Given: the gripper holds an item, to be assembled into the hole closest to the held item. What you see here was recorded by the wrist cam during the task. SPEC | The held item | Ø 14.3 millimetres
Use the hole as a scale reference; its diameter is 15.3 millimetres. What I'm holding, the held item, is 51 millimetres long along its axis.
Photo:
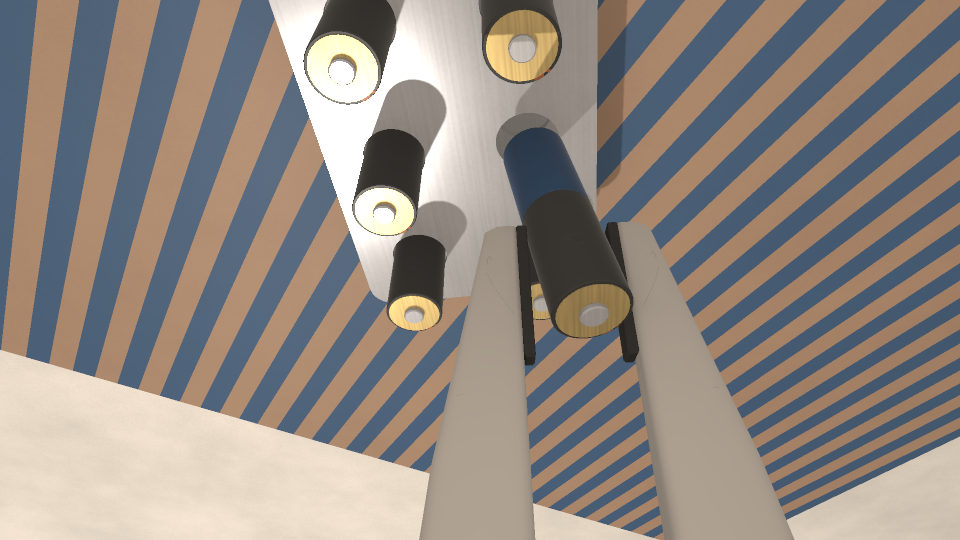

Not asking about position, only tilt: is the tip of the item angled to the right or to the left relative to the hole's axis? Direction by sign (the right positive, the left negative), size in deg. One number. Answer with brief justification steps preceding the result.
Tip at (533, 154)
50 mm back along its center line: (592, 312)
If it were straight, that would be at (555, 314)
The difference has a component of 38.0 px to the right
At about 5.99 px/mm, that's 38.0 / 5.99 = 6.3 mm
Its tail end leans asin(6.3 / 50) = 7° that way, so its tip points to the left
Answer: -7

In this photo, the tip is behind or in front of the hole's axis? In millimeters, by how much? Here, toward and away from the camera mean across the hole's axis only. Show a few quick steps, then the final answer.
Tip at (533, 154), hole at (527, 141)
Gap along the axis ≈ 8.8 mm
Pushed straight in, it lands at (531, 134)
Its miss has a component of 6.2 px toward the viewer
Scale that way ≈ 3.64 px/mm
Offset = 6.2 / 3.64 = 1.7 mm
Answer: In front, 1.7 mm
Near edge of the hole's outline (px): (523, 113)
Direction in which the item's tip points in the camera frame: [-0.14, -0.67, 0.73]
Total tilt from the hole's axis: 7°
